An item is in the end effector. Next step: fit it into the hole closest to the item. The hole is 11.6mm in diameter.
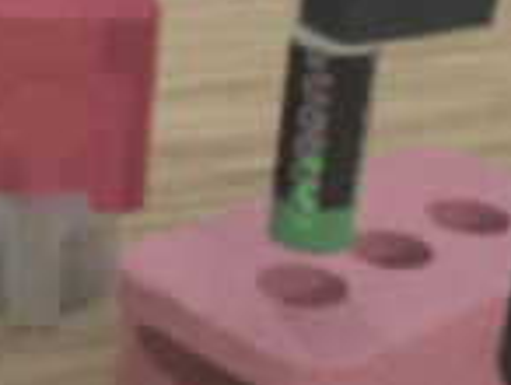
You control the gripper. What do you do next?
It's lined up and straight, so push it straight in.
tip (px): [309, 237]
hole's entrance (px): [302, 285]
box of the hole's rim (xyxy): [256, 263, 350, 307]
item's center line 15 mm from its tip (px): [324, 123]
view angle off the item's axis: 65°
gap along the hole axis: 6.5 mm
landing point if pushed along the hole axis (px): [302, 285]
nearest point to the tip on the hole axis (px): [309, 237]
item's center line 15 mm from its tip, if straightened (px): [324, 123]
